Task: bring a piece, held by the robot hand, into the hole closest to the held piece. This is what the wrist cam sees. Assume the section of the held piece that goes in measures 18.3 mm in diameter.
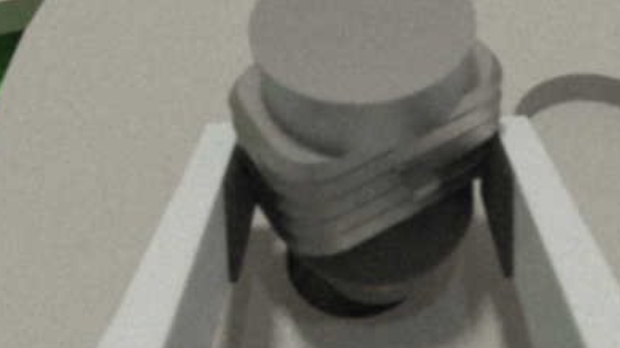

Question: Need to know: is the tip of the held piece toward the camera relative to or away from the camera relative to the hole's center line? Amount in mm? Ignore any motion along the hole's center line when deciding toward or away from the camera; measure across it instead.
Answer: 0.0 mm

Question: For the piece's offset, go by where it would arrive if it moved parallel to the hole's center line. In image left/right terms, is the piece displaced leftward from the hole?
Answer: No

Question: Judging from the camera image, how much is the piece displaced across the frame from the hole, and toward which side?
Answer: 3.6 mm toward the right

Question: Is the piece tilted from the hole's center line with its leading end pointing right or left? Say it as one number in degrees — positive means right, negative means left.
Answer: 2

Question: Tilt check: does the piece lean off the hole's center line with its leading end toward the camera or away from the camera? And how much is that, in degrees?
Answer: 0°

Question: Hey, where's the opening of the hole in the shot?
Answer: (354, 256)

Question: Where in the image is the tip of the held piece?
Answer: (377, 254)

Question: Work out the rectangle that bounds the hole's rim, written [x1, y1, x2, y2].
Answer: [288, 203, 421, 315]

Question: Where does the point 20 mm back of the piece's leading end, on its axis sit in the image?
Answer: (371, 172)

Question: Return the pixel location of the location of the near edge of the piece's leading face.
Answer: (378, 303)

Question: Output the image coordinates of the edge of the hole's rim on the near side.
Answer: (354, 316)

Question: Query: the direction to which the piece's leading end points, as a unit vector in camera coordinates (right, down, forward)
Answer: [0.07, 0.77, 0.64]

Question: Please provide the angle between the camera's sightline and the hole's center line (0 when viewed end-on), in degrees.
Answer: 35°

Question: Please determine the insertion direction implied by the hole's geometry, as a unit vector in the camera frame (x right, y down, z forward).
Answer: [0.02, 0.76, 0.65]

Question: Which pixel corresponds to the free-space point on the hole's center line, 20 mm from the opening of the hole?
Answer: (352, 175)

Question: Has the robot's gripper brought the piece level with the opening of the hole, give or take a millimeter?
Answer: Yes

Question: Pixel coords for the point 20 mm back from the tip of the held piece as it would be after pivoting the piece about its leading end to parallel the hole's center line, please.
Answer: (377, 172)

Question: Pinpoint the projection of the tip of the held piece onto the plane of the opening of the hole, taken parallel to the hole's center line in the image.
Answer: (377, 256)
